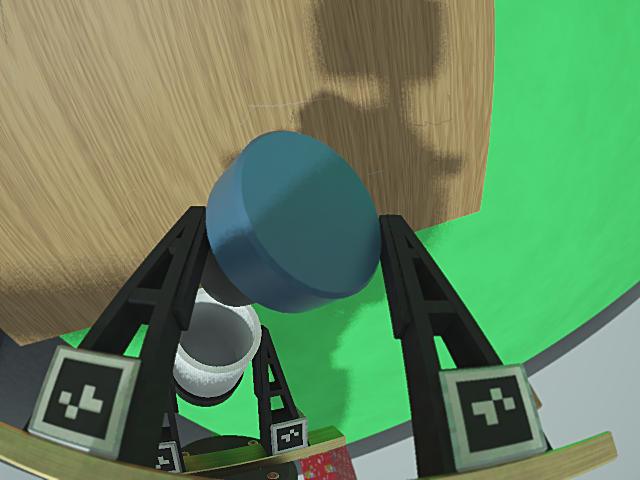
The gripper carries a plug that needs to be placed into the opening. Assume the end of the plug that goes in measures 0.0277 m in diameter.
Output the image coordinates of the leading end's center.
(232, 267)

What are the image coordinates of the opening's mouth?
(215, 328)

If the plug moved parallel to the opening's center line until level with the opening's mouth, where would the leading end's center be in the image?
(220, 309)

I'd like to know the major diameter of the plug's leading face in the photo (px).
81

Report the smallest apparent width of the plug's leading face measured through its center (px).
68

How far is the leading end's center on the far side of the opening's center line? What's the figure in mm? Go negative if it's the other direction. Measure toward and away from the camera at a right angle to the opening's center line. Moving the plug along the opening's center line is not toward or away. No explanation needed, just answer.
+7.6

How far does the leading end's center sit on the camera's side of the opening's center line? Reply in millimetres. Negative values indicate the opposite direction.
-7.6

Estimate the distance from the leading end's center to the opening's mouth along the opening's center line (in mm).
28.6

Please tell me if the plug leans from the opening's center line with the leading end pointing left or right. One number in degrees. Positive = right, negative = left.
-19

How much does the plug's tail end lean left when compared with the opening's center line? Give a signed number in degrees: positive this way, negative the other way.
-19

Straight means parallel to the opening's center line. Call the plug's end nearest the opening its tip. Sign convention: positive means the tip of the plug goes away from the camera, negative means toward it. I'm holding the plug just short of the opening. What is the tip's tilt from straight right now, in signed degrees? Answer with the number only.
7

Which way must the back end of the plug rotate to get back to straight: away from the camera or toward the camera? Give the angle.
Away from the camera, 7°

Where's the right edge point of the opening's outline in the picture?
(254, 339)

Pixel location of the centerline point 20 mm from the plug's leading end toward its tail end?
(267, 242)

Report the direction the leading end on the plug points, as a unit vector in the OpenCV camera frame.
[-0.60, 0.36, 0.71]
